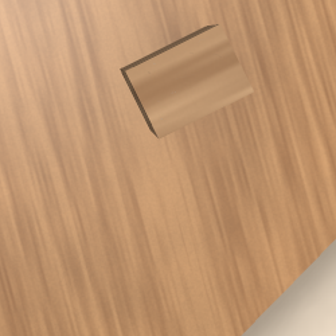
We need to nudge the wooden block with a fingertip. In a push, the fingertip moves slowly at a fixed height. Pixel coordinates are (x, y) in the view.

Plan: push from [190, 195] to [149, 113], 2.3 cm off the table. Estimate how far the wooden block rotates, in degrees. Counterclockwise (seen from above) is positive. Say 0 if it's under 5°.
-36
